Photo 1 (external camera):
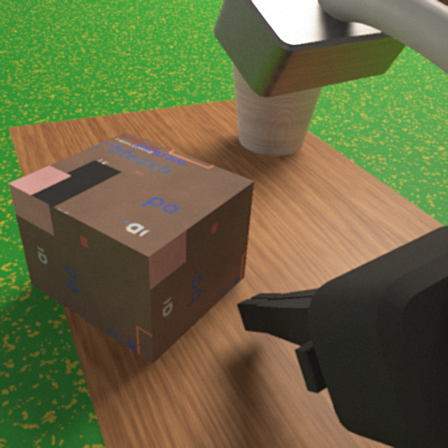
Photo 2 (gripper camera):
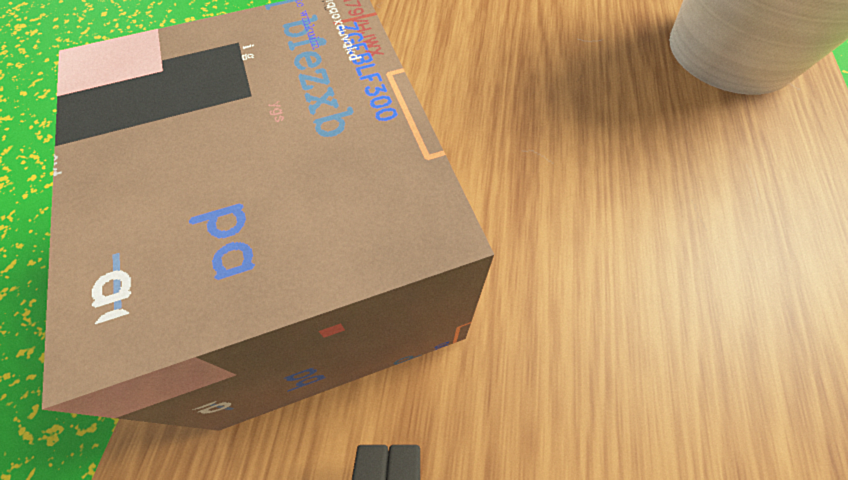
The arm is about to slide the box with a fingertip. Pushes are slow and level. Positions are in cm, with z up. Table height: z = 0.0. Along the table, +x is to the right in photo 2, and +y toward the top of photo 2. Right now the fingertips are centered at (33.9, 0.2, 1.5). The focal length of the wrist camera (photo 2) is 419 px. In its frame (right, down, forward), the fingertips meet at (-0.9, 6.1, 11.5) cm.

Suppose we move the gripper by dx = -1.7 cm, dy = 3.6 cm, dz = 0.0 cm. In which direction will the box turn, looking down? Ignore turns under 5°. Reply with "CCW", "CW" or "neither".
neither

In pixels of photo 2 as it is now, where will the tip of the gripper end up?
(339, 332)

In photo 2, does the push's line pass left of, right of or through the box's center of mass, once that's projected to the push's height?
Through it

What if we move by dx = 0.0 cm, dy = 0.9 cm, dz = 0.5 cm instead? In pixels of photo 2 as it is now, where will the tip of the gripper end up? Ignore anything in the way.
(389, 427)

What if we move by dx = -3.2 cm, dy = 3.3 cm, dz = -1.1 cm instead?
(299, 349)

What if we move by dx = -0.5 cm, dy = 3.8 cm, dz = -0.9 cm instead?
(380, 334)
